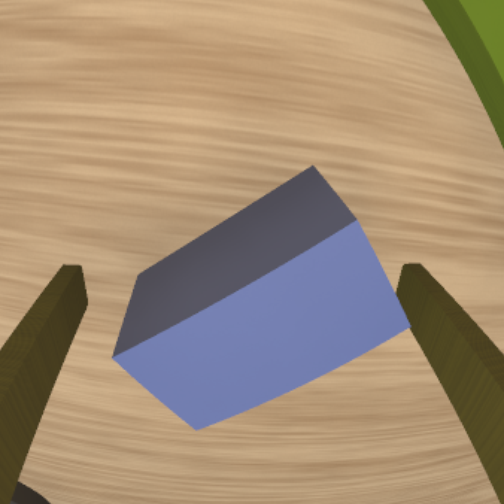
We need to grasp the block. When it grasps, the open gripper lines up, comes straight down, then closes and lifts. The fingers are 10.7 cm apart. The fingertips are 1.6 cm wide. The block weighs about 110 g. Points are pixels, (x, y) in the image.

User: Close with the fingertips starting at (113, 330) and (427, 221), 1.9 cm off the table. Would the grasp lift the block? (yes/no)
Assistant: yes
